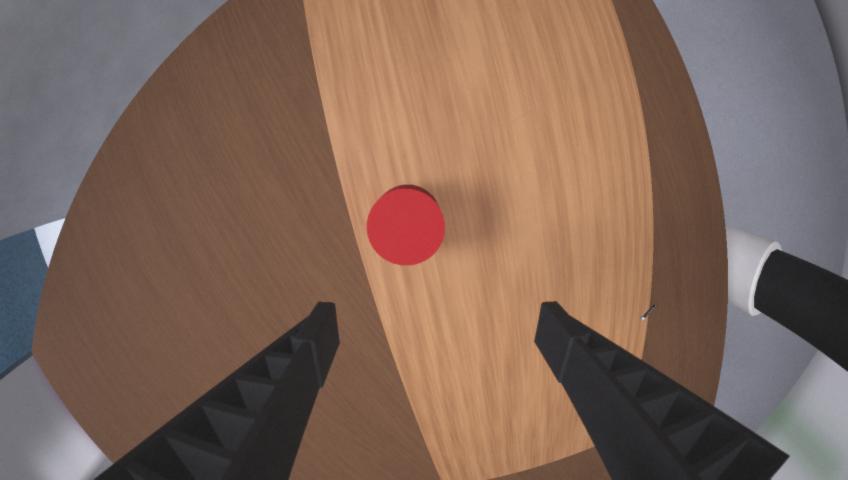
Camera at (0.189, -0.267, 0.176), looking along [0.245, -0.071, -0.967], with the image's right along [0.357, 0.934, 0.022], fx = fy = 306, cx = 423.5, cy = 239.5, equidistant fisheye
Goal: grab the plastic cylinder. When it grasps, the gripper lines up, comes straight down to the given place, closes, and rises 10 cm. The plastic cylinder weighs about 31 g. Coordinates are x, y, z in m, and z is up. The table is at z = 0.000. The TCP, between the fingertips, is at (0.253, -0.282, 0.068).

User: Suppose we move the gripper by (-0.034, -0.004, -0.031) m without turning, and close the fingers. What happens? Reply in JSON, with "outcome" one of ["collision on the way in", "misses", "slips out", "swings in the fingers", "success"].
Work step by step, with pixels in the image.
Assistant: Open fingertips: (316, 236) and (492, 237)
Their height above the table: 0.037 m
Way in: clear.
Between the pads: nothing. They close 0.008 m short of it.
Answer: {"outcome": "misses"}

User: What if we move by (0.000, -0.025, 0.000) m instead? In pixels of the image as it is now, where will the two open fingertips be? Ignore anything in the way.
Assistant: (291, 338) and (484, 343)

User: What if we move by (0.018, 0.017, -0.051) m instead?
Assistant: (397, 296) and (538, 295)
